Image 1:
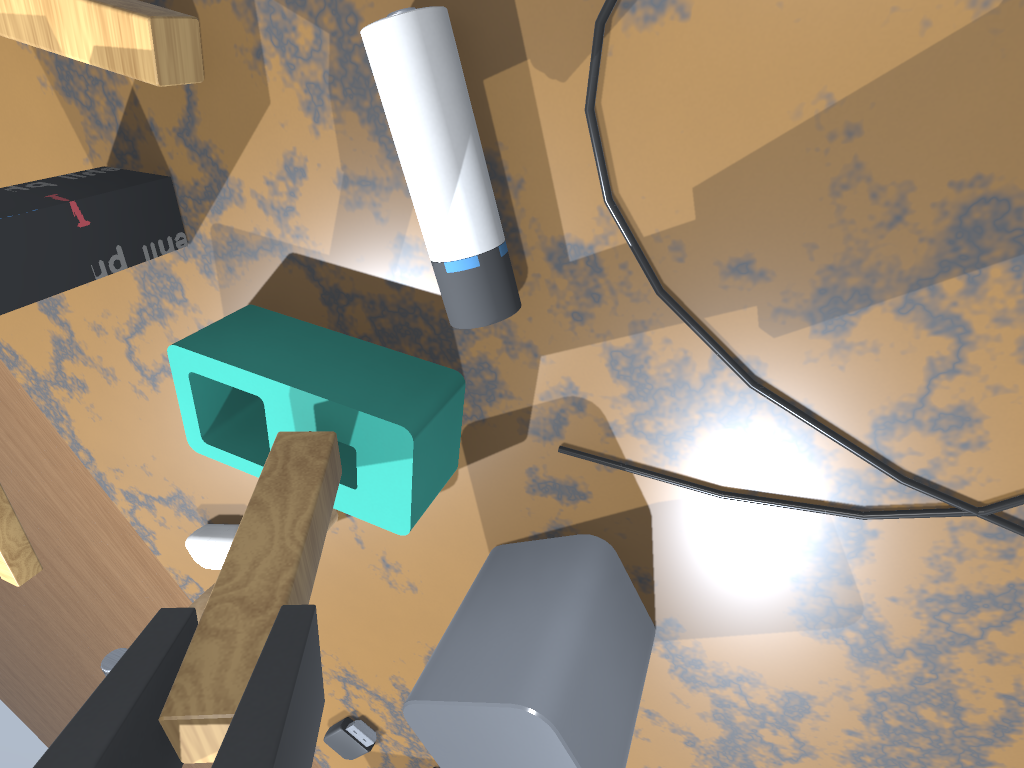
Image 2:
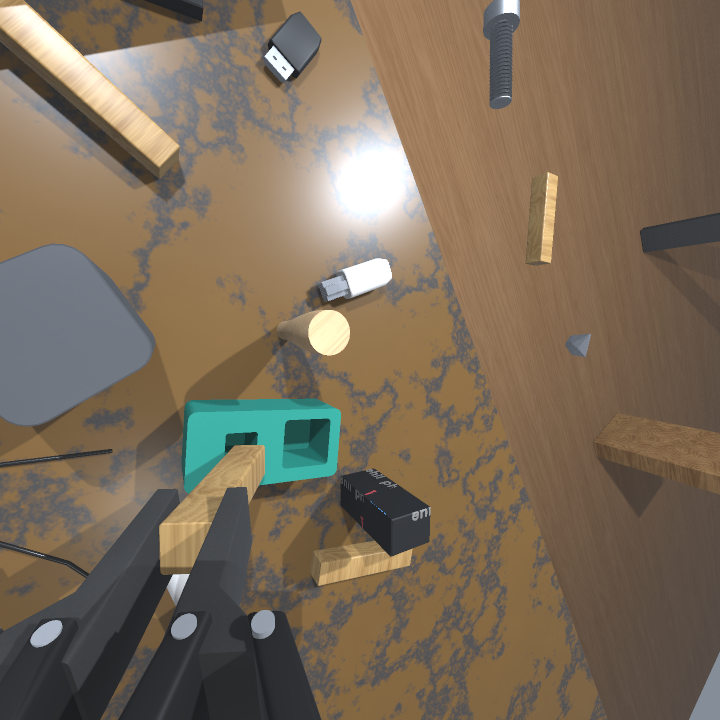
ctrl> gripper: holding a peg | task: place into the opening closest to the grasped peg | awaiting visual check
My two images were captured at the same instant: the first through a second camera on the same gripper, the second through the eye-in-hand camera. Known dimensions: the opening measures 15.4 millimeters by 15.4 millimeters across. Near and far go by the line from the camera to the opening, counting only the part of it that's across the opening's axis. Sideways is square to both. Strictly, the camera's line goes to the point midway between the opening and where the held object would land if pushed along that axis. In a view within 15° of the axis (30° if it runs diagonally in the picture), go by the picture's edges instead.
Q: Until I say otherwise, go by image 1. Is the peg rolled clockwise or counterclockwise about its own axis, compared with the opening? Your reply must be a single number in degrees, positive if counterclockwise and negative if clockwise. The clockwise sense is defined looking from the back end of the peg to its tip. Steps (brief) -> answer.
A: Across its tip, its midline runs from [281, 452] to [339, 452]
Matched to the opening, that would run from [281, 451] to [339, 454]
So it's rolled about 4° counterclockwise
Final answer: 4

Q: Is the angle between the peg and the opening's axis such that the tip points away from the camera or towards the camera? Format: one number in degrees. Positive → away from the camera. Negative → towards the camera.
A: 15

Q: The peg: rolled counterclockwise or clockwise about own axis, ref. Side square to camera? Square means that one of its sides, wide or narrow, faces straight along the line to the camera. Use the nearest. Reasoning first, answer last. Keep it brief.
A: Across its tip, its midline runs from [281, 452] to [339, 452]
Square to the camera, that would run from [282, 444] to [338, 460]
So it's rolled about 21° counterclockwise
Final answer: Counterclockwise

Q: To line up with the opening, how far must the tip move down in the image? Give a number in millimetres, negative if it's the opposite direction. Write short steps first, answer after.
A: Tip at [310, 452], opening at [332, 460]
Gap along the axis ≈ 4.6 mm
Pushed straight in, it lands at [321, 443]
Its miss has a component of 20.4 px up in the image
Scale that way ≈ 3.7 px/mm
Offset = 20.4 / 3.7 = 5.5 mm
Final answer: 5.5

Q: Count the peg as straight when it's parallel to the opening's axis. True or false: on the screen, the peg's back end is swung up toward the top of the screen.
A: False

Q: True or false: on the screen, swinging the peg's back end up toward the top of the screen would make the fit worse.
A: False
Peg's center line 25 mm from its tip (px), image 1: [287, 523]
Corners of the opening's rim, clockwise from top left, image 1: [307, 429], [356, 448], [357, 490], [310, 472]
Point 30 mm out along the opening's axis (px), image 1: [255, 534]
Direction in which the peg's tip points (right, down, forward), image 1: [-0.06, -0.56, 0.83]
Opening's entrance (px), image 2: [241, 448]
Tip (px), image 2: [249, 460]
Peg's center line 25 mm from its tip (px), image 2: [234, 480]
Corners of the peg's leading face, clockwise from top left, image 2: [233, 445], [264, 444], [265, 474], [234, 475]
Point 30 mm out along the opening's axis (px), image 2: [255, 470]
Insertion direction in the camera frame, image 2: [-0.49, -0.09, 0.87]
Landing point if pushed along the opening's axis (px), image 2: [247, 456]
